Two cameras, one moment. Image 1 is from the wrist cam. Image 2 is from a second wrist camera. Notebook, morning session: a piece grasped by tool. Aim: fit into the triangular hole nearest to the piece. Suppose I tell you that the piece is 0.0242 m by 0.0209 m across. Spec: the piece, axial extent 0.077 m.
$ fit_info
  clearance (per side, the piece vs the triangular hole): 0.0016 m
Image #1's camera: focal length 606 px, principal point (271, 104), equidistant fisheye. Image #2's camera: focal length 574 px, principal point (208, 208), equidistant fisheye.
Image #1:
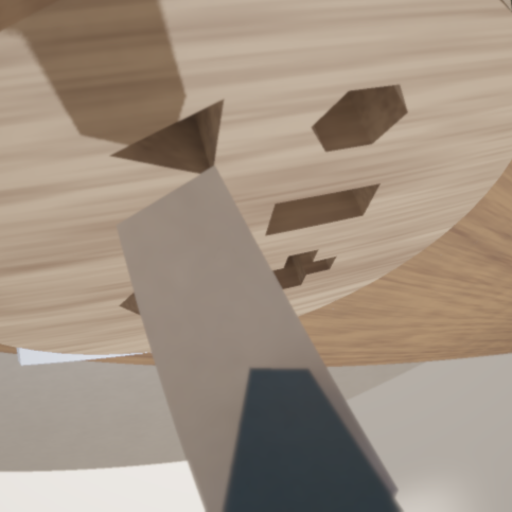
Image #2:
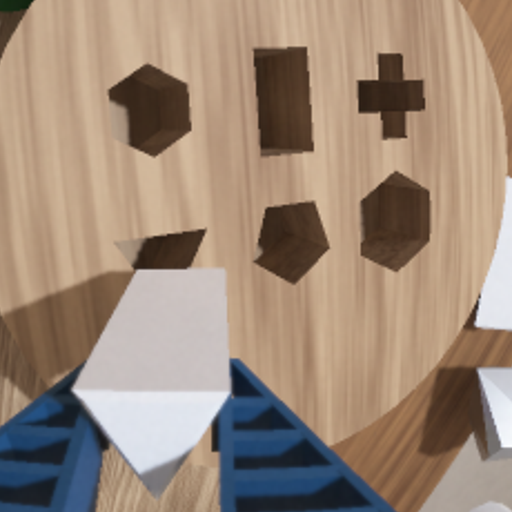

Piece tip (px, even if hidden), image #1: (179, 213)
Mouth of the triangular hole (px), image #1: (182, 145)
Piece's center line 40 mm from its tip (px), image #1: (240, 355)
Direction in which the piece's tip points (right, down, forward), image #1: [-0.36, -0.46, 0.81]
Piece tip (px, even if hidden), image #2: (182, 291)
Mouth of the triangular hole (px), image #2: (164, 262)
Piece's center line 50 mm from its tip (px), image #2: (166, 364)
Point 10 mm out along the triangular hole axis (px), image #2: (173, 270)
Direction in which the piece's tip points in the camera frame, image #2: [0.02, -0.15, 0.99]
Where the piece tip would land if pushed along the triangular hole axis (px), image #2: (164, 276)
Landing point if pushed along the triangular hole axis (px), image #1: (163, 147)

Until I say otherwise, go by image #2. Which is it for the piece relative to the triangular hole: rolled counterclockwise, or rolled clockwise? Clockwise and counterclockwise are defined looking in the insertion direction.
Clockwise

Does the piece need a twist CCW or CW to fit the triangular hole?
It needs a 3° twist CCW.

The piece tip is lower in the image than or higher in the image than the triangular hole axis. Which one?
Lower

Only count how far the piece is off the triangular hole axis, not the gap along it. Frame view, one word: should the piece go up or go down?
up

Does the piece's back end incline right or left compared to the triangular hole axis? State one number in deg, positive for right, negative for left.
-21
